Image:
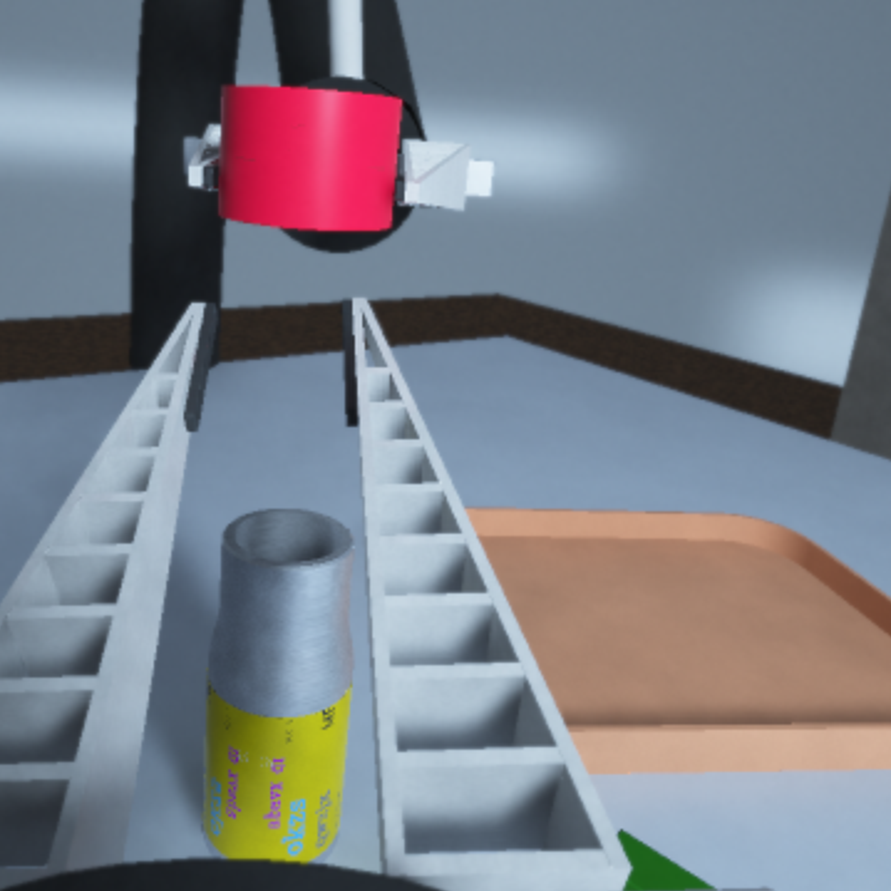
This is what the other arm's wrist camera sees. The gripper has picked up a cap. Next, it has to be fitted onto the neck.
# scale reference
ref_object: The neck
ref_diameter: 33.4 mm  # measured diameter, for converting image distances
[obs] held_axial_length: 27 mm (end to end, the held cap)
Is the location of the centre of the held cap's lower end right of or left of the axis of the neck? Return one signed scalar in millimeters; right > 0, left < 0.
-1
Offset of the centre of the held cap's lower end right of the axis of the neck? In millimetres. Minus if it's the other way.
-1
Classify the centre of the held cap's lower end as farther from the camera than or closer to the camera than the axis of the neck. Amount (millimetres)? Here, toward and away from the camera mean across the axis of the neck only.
farther, 1 mm
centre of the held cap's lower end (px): (305, 220)
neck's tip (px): (288, 535)
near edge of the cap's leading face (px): (304, 229)
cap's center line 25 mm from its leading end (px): (311, 105)
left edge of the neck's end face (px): (224, 532)
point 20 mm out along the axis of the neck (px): (293, 461)
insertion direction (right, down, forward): [-0.07, 0.96, 0.27]
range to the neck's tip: 21.8 cm
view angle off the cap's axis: 84.5°
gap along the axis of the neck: 78 mm
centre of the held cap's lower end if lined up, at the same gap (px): (307, 220)
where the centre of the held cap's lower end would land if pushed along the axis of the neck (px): (286, 533)
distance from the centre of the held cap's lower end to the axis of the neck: 1 mm
